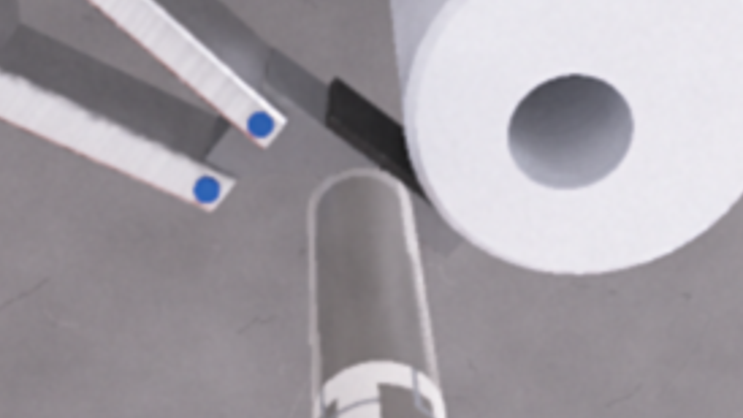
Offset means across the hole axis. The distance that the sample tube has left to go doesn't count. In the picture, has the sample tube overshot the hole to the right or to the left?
It has overshot to the left.
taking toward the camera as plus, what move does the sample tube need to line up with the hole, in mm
+3.7 mm
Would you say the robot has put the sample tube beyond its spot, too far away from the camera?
Yes
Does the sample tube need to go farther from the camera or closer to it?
Closer to the camera, by 3.7 mm.
